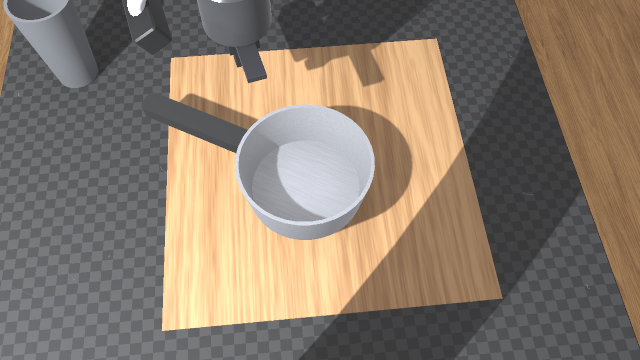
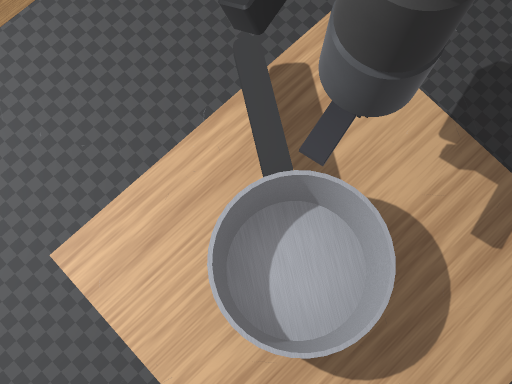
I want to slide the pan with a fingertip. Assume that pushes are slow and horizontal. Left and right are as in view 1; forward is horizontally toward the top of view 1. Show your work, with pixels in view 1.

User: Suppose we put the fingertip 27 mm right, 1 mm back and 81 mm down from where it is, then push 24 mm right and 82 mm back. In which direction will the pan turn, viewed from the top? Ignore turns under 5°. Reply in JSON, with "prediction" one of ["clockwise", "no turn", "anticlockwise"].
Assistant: Center of mass: (298, 175)
Path: (277, 111) to (298, 177)
Looking along the push, its line passes 1 mm left of the center of mass.
That leaves almost no lever to turn it.
Answer: {"prediction": "no turn"}
